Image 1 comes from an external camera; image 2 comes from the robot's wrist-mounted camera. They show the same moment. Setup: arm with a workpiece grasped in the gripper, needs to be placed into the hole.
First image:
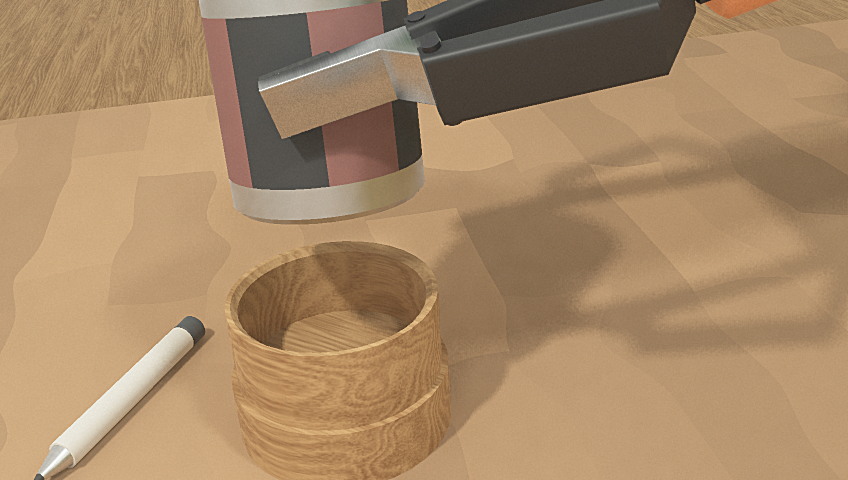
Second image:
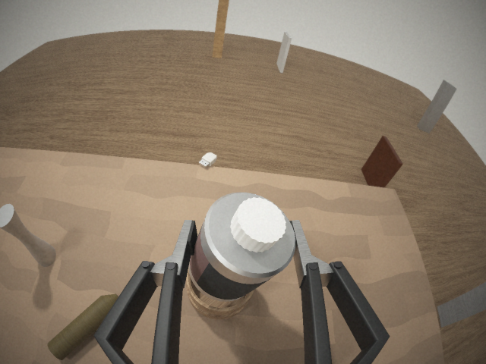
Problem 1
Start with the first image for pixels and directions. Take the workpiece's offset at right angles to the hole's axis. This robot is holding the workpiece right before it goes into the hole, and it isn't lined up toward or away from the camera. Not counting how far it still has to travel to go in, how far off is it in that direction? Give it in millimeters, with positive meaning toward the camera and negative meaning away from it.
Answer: +1.3 mm

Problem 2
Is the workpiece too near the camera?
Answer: Yes

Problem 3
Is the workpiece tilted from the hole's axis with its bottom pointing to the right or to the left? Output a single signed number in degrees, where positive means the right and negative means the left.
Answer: 1

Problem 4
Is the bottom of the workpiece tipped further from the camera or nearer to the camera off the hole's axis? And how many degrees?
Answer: 10° nearer

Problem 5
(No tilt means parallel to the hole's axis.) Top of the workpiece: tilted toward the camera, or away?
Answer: Away
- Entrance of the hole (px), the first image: [331, 293]
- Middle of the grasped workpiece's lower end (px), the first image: [330, 196]
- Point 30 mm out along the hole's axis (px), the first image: [321, 207]
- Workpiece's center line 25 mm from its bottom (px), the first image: [319, 112]
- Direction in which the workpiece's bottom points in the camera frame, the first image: [0.10, 0.94, 0.32]
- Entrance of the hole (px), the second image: [221, 277]
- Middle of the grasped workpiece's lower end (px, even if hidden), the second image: [222, 268]
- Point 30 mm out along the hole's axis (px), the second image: [224, 267]
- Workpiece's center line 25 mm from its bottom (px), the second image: [231, 257]
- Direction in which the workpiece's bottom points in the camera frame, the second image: [-0.32, 0.63, 0.71]
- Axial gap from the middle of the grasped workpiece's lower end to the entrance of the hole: 34.0 mm
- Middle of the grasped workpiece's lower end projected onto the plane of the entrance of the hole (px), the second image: [219, 280]
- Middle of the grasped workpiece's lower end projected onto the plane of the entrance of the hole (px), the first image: [341, 293]

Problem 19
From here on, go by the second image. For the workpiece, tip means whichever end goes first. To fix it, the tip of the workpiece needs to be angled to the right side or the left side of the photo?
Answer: It needs to be angled to the right side.

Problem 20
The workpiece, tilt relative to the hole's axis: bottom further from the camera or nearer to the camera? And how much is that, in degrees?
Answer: 2° nearer

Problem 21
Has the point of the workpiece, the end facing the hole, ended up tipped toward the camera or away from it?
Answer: Toward the camera
